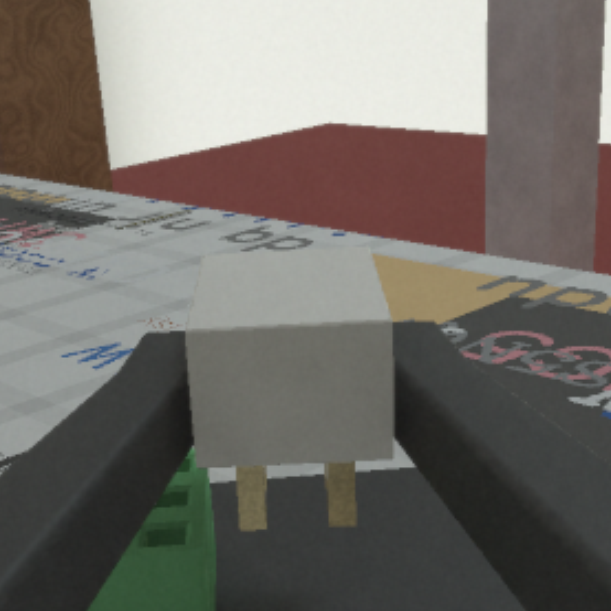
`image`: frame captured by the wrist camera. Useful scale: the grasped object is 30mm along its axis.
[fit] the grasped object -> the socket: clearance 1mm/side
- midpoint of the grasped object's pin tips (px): [296, 484]
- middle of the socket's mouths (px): [128, 499]
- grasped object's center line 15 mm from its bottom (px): [291, 387]
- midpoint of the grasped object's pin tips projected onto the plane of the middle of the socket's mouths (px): [297, 497]
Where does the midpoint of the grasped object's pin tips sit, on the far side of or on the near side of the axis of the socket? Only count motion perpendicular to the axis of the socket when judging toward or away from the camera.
near side
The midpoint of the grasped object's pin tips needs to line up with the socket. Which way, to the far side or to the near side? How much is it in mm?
5 mm to the far side
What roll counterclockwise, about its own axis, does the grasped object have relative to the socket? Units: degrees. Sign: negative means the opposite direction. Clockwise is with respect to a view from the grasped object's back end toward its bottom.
-2.4
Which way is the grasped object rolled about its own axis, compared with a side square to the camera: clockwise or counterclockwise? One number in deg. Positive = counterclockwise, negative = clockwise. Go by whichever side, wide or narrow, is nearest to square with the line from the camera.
-0.2
